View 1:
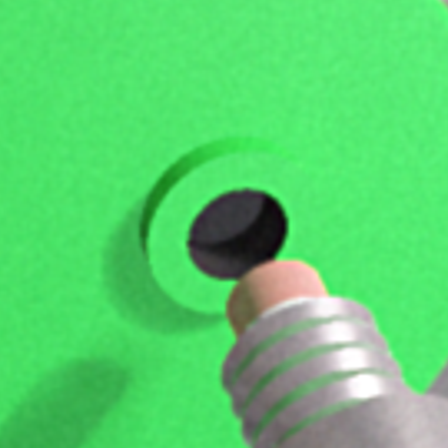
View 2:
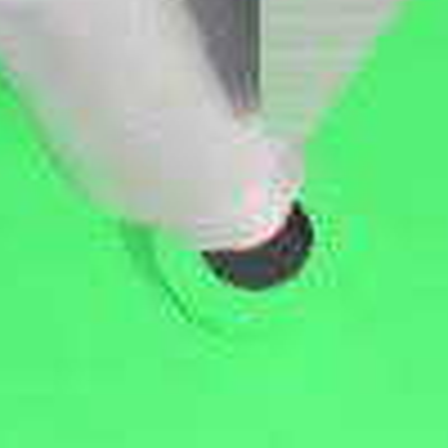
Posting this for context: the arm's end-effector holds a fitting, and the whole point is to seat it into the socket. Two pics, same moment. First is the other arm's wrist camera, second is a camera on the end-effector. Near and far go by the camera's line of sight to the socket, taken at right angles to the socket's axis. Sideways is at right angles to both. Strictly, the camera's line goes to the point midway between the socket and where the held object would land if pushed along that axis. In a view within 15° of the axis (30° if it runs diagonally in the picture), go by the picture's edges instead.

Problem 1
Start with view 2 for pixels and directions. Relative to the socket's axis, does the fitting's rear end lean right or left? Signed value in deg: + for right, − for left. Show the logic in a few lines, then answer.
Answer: Leading end at [239, 201]
30 mm back along its center line: [142, 48]
If it were straight, that would be at [232, 38]
The difference has a component of 90.9 px left
At about 13.21 px/mm, that's 90.9 / 13.21 = 6.9 mm
Its rear end leans asin(6.9 / 30) = 13° that way, so its leading end points right
Answer: -13

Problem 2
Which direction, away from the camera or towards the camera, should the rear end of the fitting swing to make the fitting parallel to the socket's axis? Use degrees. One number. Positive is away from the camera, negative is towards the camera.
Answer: 0
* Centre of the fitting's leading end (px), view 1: [271, 294]
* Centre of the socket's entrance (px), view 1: [238, 235]
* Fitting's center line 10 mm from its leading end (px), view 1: [305, 369]
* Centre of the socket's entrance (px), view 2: [255, 236]
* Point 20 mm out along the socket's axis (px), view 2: [253, 147]
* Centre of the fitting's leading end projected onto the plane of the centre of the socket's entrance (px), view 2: [241, 240]
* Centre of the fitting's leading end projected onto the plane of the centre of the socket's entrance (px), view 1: [242, 245]
